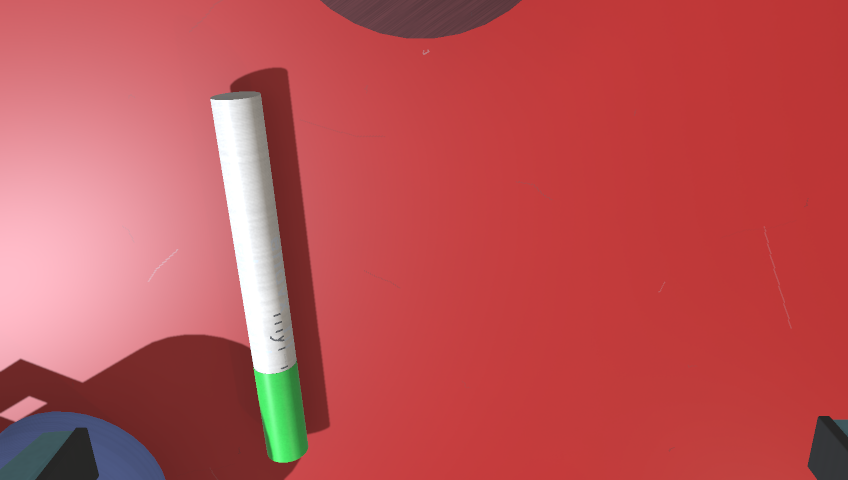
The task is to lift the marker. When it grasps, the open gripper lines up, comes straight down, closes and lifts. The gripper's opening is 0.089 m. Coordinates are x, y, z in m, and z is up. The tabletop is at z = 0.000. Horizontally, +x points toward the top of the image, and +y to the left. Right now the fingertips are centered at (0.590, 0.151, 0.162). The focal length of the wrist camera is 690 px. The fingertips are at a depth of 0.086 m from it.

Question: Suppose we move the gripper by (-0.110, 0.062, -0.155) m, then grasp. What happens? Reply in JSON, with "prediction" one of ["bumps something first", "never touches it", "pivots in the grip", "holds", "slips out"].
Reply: {"prediction": "holds"}

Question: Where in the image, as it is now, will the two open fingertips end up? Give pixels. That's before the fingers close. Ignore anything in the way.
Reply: (168, 421) and (392, 418)

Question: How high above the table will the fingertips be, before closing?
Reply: 0.007 m
